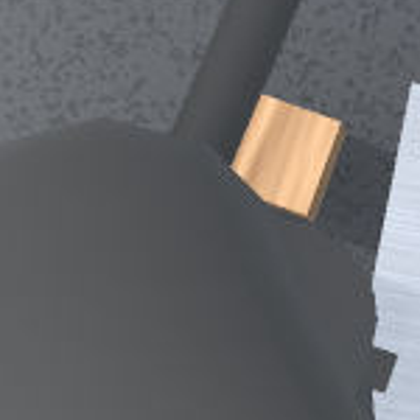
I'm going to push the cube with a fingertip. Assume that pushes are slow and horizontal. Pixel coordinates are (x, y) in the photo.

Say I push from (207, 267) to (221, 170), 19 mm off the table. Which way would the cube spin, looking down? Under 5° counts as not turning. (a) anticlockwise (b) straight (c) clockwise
c

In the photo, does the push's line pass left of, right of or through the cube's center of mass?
Left of it

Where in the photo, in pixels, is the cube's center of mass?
(281, 156)

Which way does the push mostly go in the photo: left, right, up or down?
up
